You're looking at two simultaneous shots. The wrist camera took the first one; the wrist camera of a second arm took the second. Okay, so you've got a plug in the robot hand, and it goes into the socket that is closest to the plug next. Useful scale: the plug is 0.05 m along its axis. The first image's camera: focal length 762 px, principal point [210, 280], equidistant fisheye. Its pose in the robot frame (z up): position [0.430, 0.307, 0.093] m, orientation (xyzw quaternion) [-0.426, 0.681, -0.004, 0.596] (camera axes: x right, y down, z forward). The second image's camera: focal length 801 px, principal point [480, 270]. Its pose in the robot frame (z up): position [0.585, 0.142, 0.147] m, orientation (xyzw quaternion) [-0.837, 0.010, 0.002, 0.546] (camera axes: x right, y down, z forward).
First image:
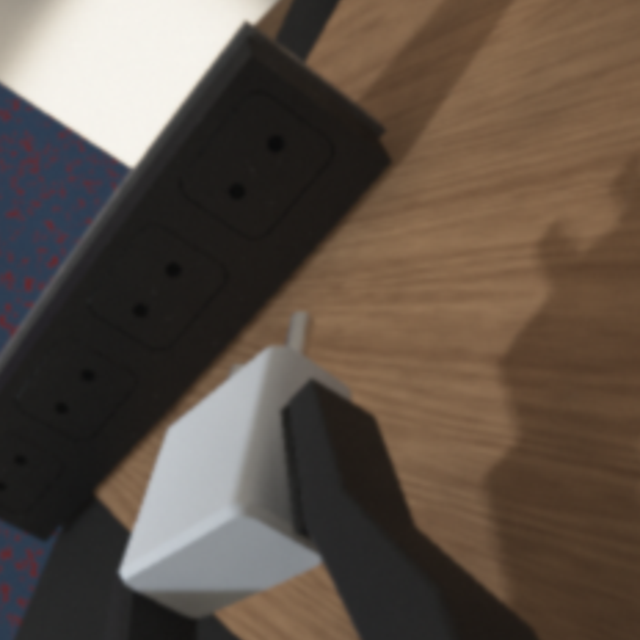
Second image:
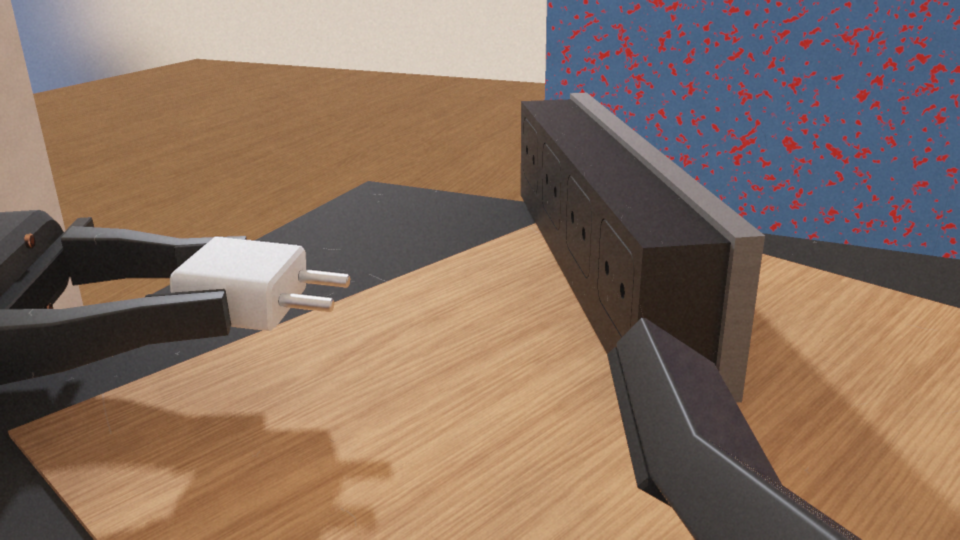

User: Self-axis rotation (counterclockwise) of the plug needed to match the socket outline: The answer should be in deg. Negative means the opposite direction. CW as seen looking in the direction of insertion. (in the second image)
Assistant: 0
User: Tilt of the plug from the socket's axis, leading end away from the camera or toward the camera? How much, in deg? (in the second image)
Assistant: Toward, 11°
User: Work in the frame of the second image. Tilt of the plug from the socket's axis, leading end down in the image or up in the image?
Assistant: Down
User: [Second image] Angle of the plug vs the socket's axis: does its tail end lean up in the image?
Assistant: Yes
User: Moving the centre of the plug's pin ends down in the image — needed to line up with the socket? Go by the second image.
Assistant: Yes
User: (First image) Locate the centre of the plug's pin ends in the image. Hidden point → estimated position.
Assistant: [271, 345]
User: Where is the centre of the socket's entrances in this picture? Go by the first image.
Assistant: [256, 168]
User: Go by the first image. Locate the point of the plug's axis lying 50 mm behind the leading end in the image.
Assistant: [216, 573]
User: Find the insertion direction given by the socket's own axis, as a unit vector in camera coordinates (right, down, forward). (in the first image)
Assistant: [0.01, -0.50, 0.87]
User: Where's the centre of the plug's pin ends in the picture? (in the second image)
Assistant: [341, 293]
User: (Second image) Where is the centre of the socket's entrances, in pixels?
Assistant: [614, 279]
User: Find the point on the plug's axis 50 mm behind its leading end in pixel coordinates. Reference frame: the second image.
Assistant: [194, 276]
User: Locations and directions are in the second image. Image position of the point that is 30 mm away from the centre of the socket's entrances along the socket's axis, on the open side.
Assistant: [527, 284]
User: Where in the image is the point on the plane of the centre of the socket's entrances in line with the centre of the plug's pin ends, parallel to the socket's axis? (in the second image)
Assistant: [614, 275]
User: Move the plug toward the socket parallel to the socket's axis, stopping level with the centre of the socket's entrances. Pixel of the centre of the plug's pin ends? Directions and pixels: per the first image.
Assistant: [252, 166]
